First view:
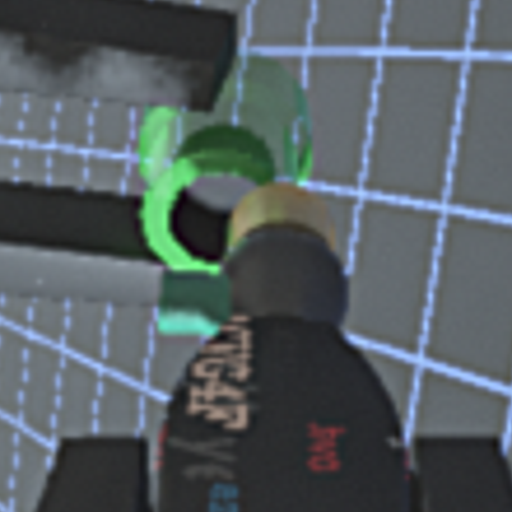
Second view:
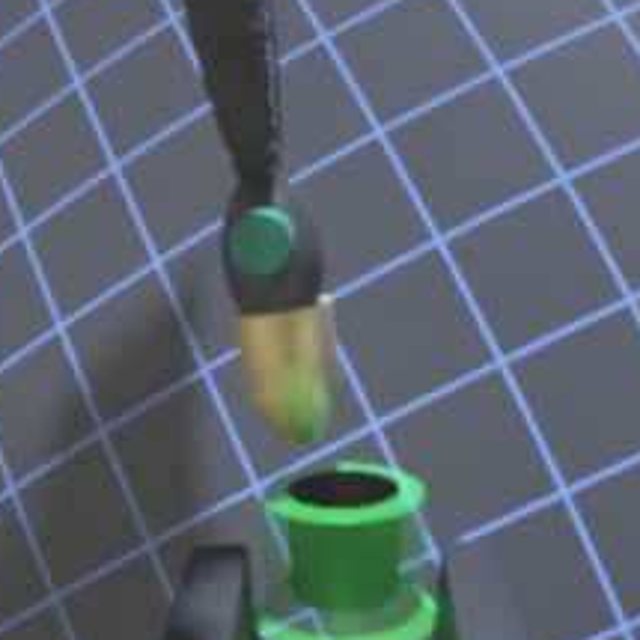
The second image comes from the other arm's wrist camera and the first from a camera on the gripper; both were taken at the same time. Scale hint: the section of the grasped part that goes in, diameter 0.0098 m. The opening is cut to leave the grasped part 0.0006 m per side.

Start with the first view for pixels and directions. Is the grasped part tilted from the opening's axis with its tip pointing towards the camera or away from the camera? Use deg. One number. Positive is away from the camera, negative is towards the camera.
7
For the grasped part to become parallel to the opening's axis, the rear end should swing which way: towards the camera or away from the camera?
Away
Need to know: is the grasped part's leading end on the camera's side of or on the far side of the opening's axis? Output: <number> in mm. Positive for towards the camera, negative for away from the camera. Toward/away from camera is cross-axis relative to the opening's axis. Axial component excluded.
3.9
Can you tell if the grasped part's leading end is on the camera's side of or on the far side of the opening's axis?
Camera's side
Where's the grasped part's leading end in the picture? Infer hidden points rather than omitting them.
(282, 207)
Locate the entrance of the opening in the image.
(221, 220)
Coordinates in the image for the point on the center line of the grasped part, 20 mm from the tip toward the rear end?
(282, 301)
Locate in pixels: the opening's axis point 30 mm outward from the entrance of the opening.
(210, 402)
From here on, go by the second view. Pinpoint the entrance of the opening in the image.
(343, 488)
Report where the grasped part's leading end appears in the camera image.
(302, 436)
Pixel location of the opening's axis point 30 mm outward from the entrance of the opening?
(336, 176)
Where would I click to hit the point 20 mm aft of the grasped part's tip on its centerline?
(270, 243)
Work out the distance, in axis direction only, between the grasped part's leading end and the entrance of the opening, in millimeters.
3.6
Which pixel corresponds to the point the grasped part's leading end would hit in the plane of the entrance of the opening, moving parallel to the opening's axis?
(303, 469)
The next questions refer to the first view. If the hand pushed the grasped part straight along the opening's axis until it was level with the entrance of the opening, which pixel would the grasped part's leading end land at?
(282, 189)
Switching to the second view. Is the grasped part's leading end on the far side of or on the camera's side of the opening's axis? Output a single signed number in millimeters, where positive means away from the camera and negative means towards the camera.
6.0
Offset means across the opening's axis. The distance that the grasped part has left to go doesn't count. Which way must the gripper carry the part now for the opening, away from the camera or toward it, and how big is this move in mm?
Toward the camera, 6.0 mm.
